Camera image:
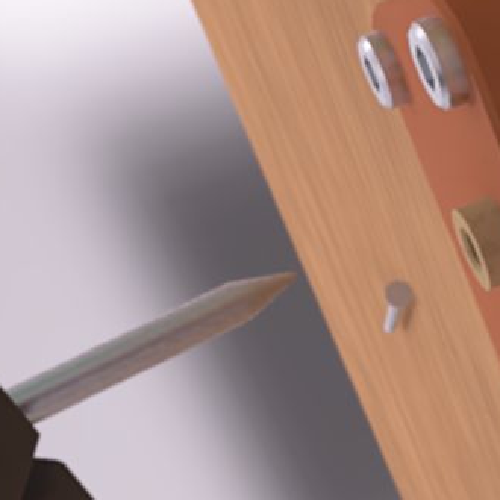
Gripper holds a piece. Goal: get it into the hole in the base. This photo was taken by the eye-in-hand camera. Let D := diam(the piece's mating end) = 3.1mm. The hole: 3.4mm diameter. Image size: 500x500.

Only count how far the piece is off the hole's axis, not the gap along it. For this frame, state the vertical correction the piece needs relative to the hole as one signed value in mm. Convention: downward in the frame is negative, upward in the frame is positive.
-3 mm

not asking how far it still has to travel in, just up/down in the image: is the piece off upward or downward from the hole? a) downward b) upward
b

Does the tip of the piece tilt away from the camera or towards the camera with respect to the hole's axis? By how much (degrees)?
1 degree towards

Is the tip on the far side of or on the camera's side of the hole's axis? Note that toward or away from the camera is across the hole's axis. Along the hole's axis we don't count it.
Camera's side

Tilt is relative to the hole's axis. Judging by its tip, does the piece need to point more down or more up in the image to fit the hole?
down

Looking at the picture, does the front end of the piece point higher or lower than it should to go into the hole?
higher

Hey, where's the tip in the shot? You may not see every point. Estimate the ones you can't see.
(296, 274)

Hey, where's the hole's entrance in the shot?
(470, 250)

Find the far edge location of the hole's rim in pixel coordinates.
(467, 251)

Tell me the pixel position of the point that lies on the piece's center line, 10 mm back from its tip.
(169, 335)

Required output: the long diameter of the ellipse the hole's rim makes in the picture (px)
42

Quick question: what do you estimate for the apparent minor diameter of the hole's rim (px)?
8

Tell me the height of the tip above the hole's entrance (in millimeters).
14

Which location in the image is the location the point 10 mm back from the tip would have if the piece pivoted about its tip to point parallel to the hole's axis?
(164, 326)

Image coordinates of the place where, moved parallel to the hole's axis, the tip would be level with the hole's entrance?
(465, 206)

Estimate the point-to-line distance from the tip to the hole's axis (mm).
6
